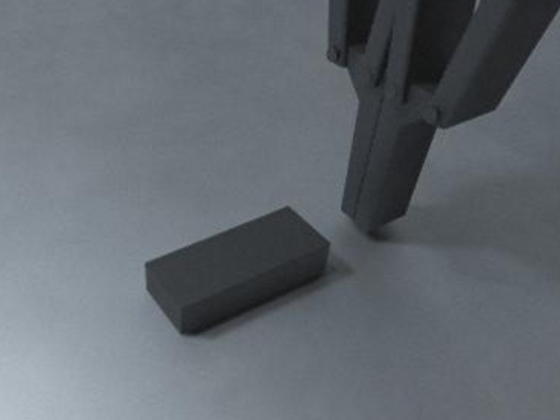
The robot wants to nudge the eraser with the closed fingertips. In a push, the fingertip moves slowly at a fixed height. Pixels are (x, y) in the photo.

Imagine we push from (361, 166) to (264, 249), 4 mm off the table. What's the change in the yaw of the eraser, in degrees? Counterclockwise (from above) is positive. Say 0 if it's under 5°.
0
